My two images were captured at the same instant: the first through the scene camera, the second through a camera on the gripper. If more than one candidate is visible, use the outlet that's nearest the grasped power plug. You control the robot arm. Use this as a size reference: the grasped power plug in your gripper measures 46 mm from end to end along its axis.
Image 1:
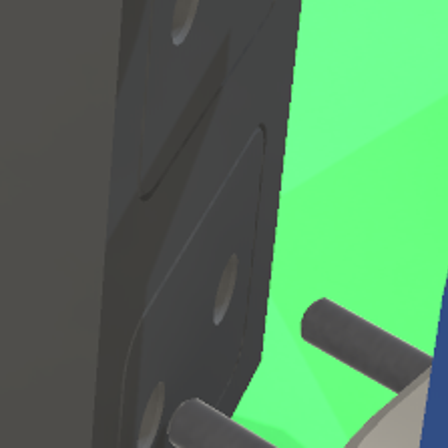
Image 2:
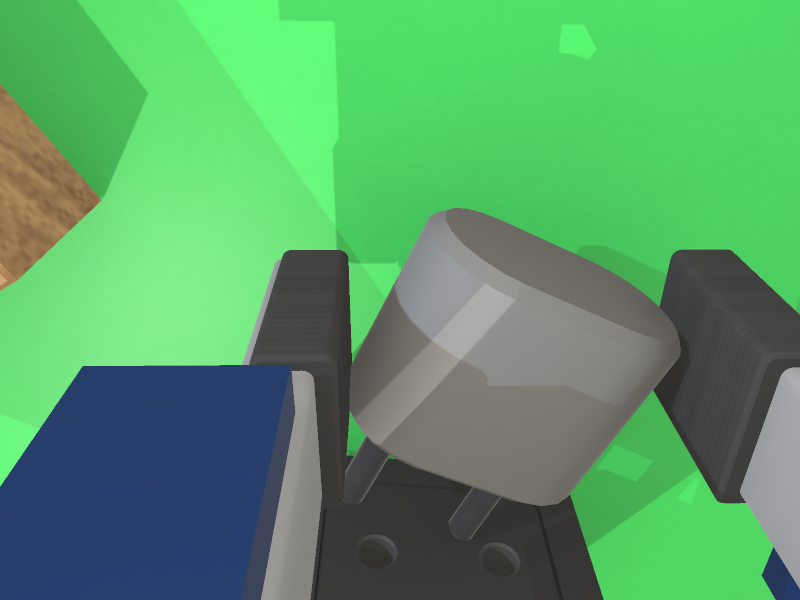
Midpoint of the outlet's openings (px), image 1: (190, 352)
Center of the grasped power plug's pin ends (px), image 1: (247, 366)
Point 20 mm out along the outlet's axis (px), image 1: (416, 419)
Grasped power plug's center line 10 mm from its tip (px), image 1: (340, 420)
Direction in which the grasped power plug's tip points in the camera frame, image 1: [-0.75, -0.36, 0.55]
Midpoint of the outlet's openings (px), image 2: (438, 555)
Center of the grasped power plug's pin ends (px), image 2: (405, 513)
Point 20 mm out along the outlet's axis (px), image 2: (459, 456)
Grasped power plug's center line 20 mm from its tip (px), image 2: (465, 420)
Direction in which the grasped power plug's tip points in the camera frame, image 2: [-0.44, 0.80, 0.42]
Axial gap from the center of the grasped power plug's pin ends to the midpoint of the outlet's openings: 3.8 mm
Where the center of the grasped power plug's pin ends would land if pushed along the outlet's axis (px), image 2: (402, 530)
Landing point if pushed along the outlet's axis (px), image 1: (207, 354)
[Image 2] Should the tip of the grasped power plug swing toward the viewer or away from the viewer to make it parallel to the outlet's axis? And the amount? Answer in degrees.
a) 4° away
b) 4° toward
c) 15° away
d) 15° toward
a
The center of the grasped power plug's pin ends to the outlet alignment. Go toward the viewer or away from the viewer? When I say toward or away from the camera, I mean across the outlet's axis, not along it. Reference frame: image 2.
Toward
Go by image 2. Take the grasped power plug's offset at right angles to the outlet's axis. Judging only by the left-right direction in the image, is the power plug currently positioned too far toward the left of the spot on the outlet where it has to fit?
Yes
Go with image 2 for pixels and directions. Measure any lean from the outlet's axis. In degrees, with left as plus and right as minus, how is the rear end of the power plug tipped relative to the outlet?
-18°
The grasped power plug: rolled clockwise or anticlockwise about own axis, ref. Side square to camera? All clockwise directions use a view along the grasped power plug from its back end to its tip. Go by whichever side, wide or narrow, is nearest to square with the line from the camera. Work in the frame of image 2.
Anticlockwise
